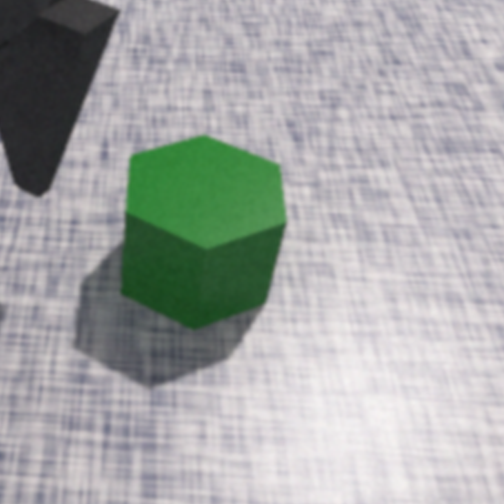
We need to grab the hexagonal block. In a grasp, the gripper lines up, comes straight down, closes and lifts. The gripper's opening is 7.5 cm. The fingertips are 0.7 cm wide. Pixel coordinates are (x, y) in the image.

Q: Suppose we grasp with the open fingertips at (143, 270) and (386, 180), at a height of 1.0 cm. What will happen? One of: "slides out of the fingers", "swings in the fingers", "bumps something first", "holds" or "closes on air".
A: bumps something first
